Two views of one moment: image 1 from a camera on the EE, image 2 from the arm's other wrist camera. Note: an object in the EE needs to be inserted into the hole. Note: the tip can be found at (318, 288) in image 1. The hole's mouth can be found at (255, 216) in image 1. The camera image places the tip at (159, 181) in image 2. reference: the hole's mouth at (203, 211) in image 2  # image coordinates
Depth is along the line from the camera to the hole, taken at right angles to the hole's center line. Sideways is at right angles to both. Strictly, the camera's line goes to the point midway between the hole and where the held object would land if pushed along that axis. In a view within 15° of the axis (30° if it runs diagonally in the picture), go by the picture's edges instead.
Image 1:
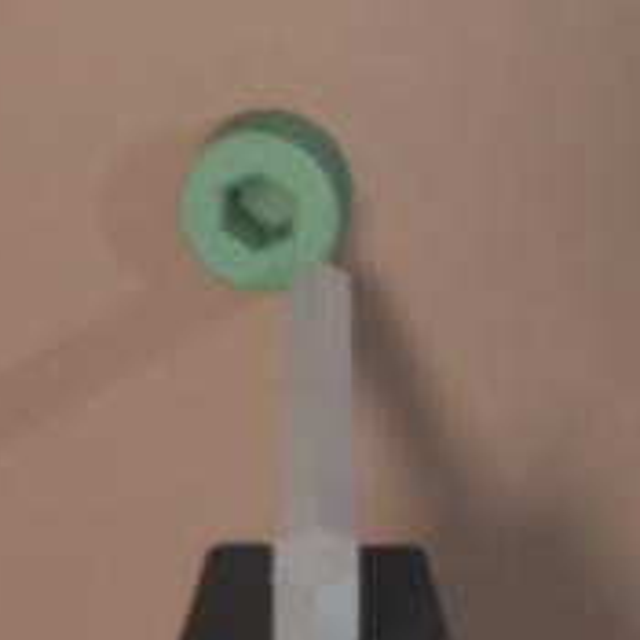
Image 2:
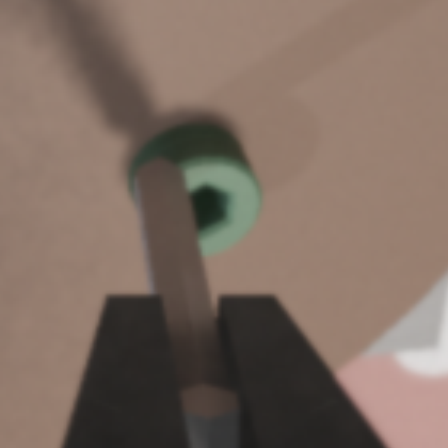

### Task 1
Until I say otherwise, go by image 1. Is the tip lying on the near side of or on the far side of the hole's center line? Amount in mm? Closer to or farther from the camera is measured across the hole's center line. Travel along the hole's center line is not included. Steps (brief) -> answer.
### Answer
Image 1: tip at (318, 288), hole at (255, 216)
Image 2: tip at (159, 181), hole at (203, 211)
Let g be the gap along the axis, d the offset away from image 1's camera, and s the offset to the right in image 1
s ≈ 4.9 mm
In image 1 it looks 1.4 mm out along the axis: 0.39 g + 0.92 d - 0.04 s = 1.4
In image 2 it looks -3.2 mm out along the axis: 0.63 g - 0.5 d - 0.59 s = -3.2
Solving: g = 0.7 mm, d = 1.5 mm
Answer: far side, 1.5 mm
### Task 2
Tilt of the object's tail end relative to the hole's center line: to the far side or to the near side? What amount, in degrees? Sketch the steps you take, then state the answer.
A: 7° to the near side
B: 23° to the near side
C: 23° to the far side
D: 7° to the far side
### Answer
Tip at (318, 288)
20 mm back along its center line: (316, 521)
If it were straight, that would be at (243, 434)
The difference has a component of 47.5 px to the far side
At about 18.08 px/mm, that's 47.5 / 18.08 = 2.6 mm
Its tail end leans asin(2.6 / 20) = 7° that way, so its tip points to the near side
Answer: D
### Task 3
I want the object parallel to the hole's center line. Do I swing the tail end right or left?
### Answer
left
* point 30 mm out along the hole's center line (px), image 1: (119, 438)
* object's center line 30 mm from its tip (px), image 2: (193, 367)
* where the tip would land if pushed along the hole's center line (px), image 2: (156, 176)
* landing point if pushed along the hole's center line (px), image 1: (320, 284)
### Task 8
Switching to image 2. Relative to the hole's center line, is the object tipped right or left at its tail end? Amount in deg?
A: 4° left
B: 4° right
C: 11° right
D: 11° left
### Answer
A
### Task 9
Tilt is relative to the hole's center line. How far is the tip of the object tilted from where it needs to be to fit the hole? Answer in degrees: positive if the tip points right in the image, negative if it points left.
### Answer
+4°
